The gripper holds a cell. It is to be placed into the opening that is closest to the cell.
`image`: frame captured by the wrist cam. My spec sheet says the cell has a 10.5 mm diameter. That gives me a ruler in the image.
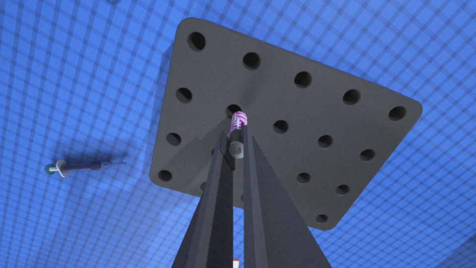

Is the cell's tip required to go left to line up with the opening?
yes

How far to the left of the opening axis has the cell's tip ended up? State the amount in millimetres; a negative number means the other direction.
-4.5

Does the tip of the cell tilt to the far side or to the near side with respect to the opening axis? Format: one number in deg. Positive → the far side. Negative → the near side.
0
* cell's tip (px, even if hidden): [239, 118]
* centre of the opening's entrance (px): [233, 112]
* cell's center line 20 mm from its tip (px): [238, 130]
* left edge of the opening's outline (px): [225, 111]
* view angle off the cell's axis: 22°
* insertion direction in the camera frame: [0.02, -0.45, 0.89]
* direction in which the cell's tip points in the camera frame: [0.02, -0.45, 0.89]
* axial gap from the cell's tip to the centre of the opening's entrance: 8.3 mm
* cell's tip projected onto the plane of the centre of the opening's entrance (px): [239, 114]
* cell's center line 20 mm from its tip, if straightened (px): [238, 130]
